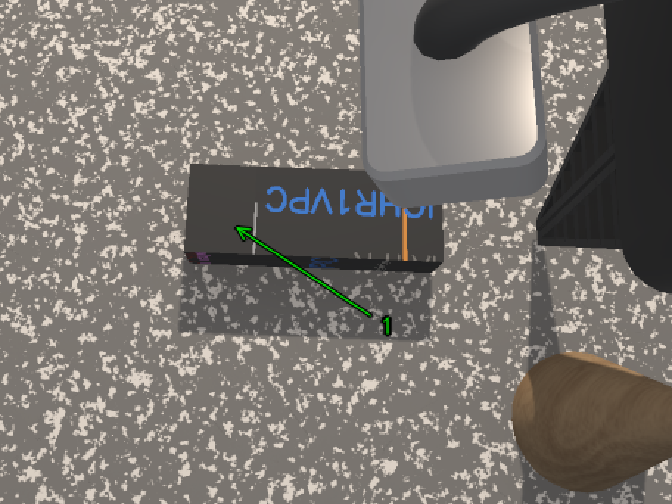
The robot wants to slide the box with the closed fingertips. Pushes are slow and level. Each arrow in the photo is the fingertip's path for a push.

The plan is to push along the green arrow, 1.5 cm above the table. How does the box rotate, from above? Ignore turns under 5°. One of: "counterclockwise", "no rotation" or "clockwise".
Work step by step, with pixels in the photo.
The push goes from (370, 315) to (237, 228).
In the photo, it goes mostly left.
The center of mass is at (313, 219).
The push's line passes below the center of mass.
Pushing left, below the center of mass, turns it clockwise.
Answer: clockwise
